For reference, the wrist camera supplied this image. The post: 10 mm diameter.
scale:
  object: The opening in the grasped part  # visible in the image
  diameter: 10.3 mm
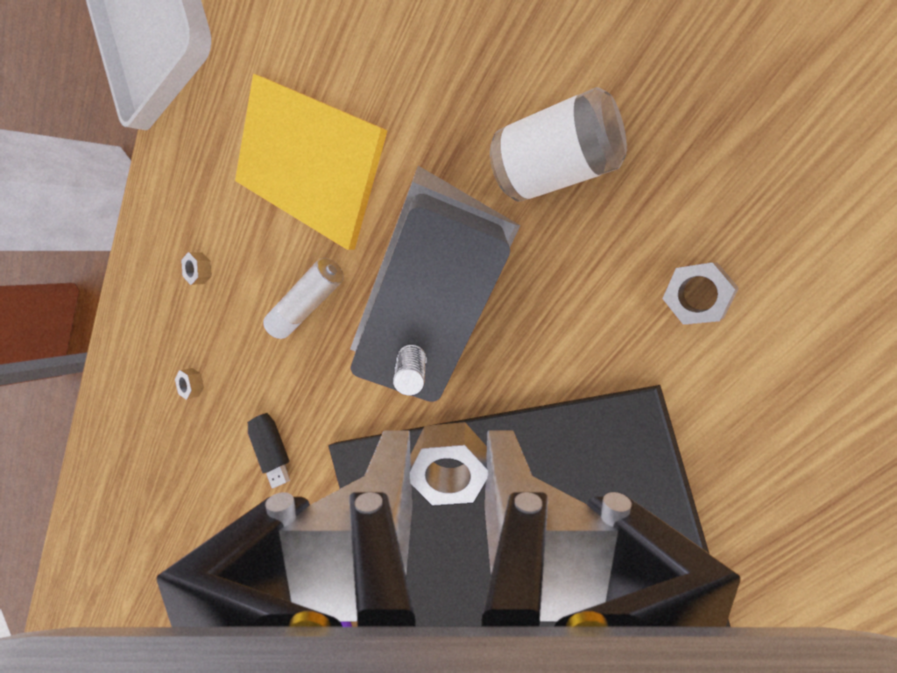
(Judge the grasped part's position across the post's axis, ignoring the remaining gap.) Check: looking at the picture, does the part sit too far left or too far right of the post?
Too far right
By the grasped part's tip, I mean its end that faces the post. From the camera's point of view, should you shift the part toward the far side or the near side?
The far side
